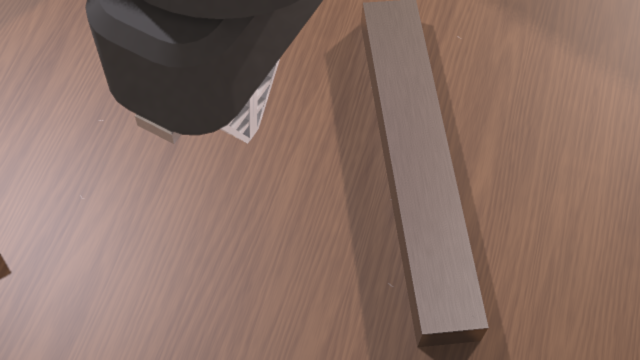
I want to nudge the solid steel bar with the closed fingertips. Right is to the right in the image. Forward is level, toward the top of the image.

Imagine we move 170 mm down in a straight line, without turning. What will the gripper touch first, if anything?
Nothing
